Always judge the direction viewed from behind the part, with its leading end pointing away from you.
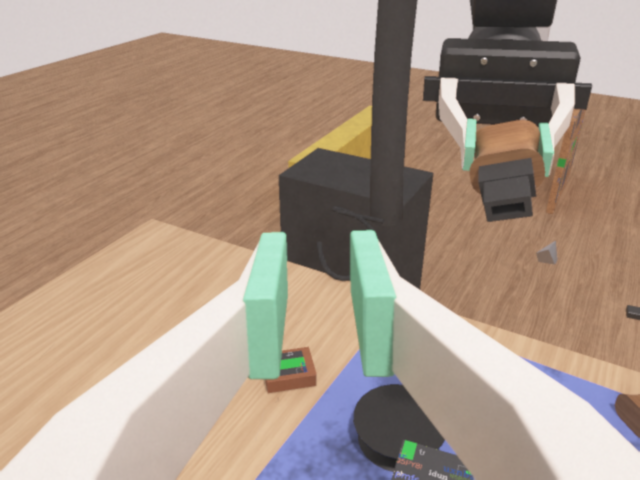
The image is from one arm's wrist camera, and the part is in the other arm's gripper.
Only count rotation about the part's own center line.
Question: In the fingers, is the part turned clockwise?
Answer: Yes
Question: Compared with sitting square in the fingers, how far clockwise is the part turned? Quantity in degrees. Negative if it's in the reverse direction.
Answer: 16
